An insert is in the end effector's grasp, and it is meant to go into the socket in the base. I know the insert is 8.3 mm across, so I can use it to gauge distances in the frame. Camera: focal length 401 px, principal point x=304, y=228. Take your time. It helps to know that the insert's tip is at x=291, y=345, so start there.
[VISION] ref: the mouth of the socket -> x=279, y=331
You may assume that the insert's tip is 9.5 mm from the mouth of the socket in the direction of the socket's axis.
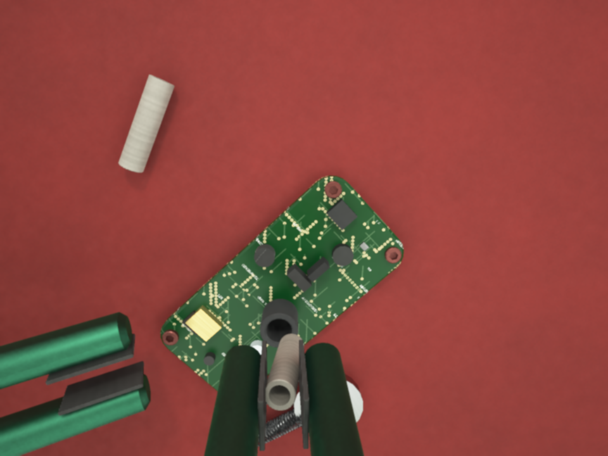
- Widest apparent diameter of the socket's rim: 26 px
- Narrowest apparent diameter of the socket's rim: 23 px
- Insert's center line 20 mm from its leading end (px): x=284, y=374
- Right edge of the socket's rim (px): x=292, y=331
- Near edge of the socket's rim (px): x=279, y=319
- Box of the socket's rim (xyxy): [266, 319, 291, 342]
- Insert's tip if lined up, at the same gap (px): x=278, y=345
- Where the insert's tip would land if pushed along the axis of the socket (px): x=291, y=331
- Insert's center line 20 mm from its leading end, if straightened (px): x=291, y=384
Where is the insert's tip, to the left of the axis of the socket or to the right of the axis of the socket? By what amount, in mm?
Right, 4.5 mm
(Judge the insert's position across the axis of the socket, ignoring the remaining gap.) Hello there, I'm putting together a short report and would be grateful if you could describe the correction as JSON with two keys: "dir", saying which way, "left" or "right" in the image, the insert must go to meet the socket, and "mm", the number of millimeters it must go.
{"dir": "left", "mm": 4.5}
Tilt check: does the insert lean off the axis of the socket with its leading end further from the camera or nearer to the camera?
Further
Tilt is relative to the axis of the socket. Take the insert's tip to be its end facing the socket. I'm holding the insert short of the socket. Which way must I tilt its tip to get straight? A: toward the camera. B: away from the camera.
A
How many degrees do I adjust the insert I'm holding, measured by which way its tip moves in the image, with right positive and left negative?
-6°
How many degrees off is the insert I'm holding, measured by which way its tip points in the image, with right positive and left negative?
6°
